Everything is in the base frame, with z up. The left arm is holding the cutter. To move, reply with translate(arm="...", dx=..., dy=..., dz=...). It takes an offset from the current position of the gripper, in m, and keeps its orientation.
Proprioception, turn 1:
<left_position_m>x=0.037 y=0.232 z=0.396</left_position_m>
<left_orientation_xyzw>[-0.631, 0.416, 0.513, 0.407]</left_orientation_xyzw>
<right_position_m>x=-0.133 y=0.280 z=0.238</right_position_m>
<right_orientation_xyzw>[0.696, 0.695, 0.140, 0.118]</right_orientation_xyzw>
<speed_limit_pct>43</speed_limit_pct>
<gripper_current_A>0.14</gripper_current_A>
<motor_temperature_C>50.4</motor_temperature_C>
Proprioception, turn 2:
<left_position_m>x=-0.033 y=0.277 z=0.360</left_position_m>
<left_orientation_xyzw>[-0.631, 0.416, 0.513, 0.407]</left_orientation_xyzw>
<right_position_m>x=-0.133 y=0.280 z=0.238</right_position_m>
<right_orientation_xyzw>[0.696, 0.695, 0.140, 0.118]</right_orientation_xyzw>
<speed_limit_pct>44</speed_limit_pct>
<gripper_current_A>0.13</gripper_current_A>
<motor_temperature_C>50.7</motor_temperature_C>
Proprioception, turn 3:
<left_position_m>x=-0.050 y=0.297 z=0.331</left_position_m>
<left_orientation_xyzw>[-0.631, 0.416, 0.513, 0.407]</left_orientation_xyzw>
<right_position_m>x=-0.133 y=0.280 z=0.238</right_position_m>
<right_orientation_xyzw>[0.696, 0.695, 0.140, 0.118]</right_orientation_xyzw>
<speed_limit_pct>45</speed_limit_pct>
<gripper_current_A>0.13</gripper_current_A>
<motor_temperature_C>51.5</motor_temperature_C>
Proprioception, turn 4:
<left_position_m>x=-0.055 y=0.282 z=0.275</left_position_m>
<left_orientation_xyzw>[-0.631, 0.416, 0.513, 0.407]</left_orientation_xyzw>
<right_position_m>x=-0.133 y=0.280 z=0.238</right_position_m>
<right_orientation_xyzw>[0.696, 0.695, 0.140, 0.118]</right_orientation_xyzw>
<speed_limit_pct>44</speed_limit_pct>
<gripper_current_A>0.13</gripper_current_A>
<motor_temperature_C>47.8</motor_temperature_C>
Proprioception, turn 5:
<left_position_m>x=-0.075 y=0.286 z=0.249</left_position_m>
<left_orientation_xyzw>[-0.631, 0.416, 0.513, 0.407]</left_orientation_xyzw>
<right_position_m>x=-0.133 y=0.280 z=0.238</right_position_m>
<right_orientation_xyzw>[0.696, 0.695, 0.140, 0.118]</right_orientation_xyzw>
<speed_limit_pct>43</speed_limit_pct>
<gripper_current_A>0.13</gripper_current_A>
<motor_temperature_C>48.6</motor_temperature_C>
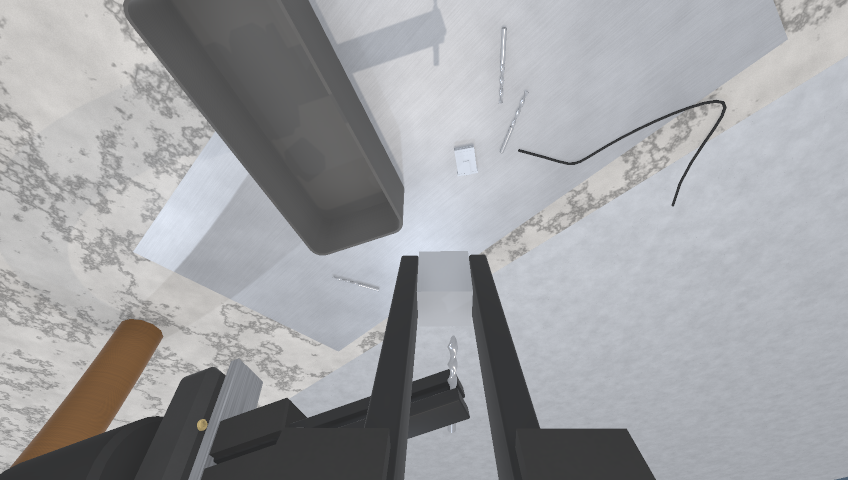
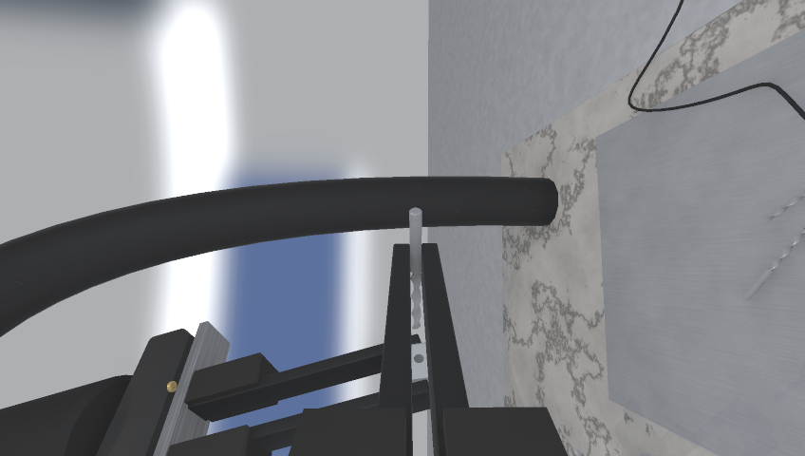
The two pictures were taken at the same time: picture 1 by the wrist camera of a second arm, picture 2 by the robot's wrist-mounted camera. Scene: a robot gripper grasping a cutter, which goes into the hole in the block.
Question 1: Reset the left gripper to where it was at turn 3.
translate(arm="left", dx=0.025, dy=0.011, dz=0.082)
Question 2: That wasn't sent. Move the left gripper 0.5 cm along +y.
translate(arm="left", dx=0.000, dy=0.005, dz=0.000)
